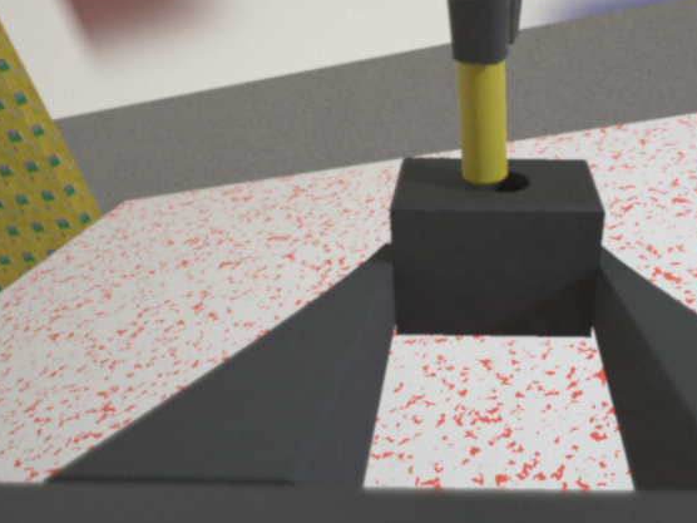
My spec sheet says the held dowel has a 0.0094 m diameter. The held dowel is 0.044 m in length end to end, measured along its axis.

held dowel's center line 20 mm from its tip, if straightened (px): (486, 86)
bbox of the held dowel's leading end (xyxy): [469, 173, 500, 186]
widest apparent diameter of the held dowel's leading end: 32 px
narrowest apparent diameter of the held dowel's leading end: 13 px
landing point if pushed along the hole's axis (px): (484, 183)
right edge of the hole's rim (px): (530, 181)
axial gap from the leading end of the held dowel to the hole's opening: 1 mm
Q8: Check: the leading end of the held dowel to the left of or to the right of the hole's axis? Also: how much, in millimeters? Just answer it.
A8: left, 4 mm
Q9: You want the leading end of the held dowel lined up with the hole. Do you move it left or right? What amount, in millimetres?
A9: right, 4 mm
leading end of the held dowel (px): (484, 179)
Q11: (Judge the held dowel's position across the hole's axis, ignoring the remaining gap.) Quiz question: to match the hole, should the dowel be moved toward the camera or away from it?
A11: Away from it
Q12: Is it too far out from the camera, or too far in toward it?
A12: Too far in toward the camera, 1 mm.
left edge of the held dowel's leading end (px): (469, 180)
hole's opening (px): (503, 181)
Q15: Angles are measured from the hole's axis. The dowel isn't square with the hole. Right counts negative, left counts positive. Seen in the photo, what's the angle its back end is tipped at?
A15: 3°
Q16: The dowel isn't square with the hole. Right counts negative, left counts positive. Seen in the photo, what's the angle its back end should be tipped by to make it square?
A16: -3°
